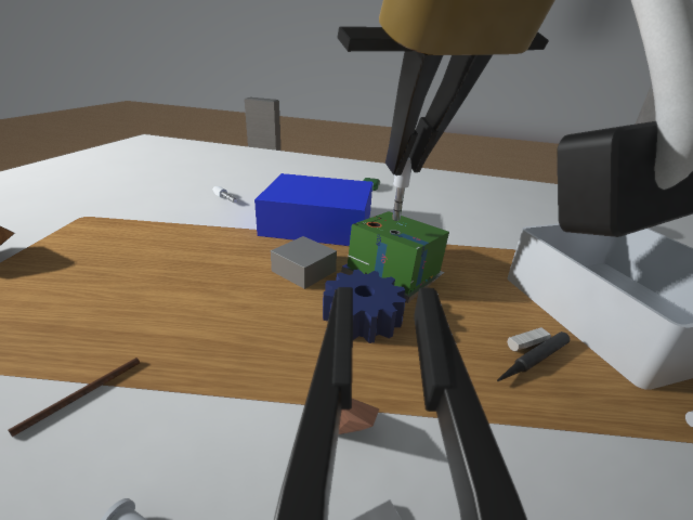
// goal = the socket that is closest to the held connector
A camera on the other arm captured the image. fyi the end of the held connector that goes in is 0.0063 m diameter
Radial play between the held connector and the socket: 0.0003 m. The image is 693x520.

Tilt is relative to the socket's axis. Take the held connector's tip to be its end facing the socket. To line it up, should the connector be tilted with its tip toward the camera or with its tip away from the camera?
Tilt it 10° with its tip toward the camera.
